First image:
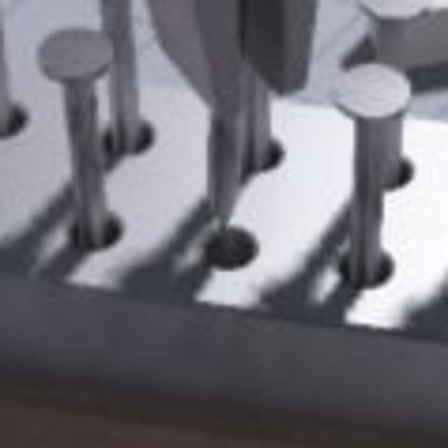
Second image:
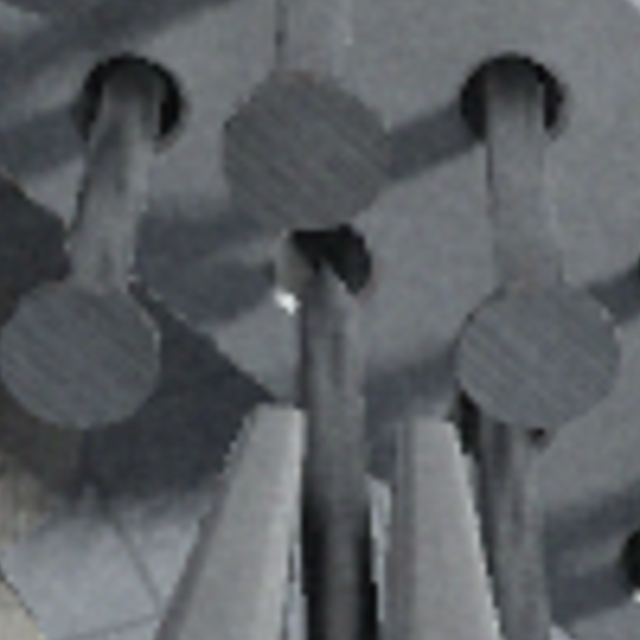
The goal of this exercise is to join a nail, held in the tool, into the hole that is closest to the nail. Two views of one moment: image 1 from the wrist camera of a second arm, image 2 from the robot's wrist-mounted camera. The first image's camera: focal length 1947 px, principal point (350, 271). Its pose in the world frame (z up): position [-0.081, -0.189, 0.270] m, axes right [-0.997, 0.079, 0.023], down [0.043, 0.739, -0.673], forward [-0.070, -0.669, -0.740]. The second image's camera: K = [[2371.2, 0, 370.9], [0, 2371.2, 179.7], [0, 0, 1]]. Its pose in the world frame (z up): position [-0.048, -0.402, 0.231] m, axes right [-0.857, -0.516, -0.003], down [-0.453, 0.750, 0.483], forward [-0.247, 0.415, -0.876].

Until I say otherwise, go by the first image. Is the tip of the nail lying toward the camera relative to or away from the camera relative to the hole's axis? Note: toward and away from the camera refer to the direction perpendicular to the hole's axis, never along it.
Away
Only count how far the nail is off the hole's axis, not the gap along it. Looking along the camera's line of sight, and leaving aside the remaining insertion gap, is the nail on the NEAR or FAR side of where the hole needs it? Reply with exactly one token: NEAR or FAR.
FAR
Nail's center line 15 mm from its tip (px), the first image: (224, 131)
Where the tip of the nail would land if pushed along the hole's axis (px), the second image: (323, 249)
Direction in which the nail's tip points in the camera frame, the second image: [-0.04, -0.49, 0.87]
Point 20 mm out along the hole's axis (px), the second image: (314, 468)
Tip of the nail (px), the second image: (323, 263)
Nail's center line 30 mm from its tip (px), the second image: (339, 591)
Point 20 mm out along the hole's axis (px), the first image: (224, 117)
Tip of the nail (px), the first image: (222, 230)
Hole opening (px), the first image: (228, 248)
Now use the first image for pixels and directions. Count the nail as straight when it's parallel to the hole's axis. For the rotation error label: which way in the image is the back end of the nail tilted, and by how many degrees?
Right, 2°
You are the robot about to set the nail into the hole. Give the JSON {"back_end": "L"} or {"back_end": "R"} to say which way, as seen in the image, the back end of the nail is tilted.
{"back_end": "R"}
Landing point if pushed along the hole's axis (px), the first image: (222, 240)
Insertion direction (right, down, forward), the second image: [0.00, -0.48, 0.88]
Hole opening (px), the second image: (322, 269)
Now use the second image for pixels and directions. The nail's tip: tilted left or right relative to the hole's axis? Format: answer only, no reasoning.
Left
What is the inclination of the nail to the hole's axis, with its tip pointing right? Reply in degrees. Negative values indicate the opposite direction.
-3
